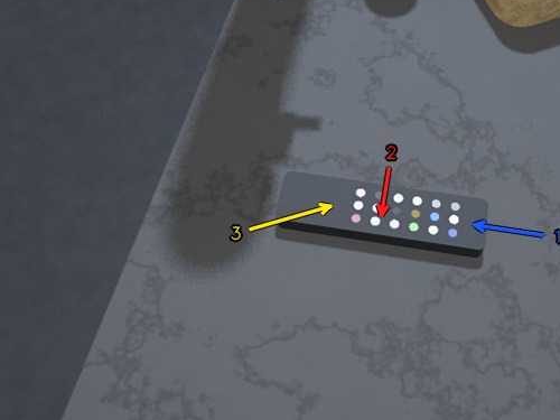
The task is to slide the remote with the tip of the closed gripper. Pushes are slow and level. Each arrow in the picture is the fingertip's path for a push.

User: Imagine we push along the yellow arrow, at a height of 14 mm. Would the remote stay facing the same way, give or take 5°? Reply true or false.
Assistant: false
